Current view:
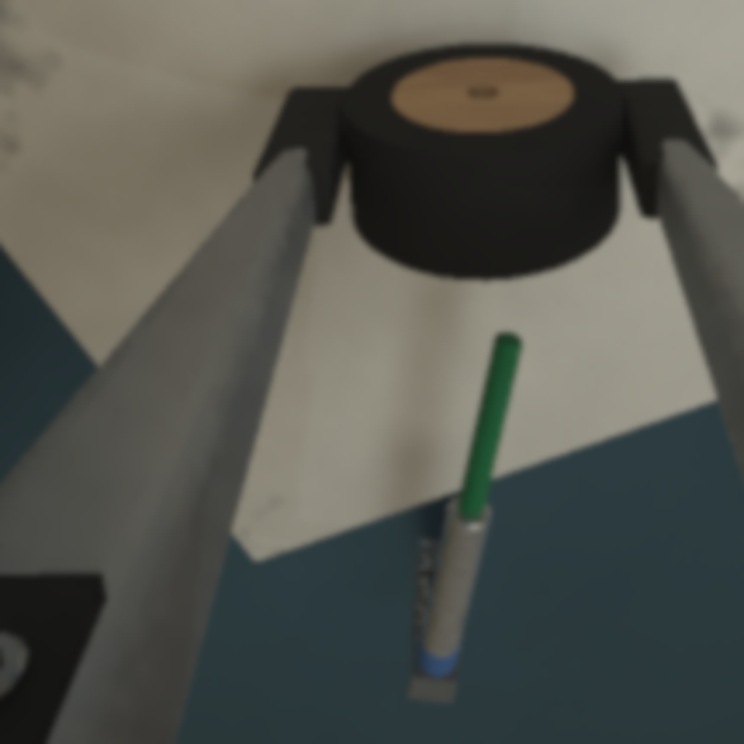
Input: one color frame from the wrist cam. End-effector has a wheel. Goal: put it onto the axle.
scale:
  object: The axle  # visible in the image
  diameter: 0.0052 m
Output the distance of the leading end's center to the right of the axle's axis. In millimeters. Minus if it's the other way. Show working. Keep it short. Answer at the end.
Leading end at (485, 206), axle at (509, 338)
Gap along the axis ≈ 27.1 mm
Pushed straight on, it lands at (459, 335)
Its miss has a component of 49.7 px to the left
Scale that way ≈ 5.71 px/mm
Offset = 49.7 / 5.71 = 8.7 mm
Answer: -8.7
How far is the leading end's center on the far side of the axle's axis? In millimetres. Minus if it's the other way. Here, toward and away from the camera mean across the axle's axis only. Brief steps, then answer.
Leading end at (485, 206), axle at (509, 338)
Gap along the axis ≈ 27.1 mm
Pushed straight on, it lands at (459, 335)
Its miss has a component of 9.1 px nearer to the camera
Scale that way ≈ 3.88 px/mm
Offset = 9.1 / 3.88 = 2.3 mm
Answer: -2.3
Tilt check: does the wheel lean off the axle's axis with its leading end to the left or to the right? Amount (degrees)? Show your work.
Leading end at (485, 206)
20 mm back along its center line: (482, 94)
If it were straight, that would be at (507, 100)
The difference has a component of 25.4 px to the left
At about 6.35 px/mm, that's 25.4 / 6.35 = 4.0 mm
Its tail end leans asin(4.0 / 20) = 12° that way, so its leading end points to the right
Answer: 12 degrees right
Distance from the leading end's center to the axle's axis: 9.0 mm
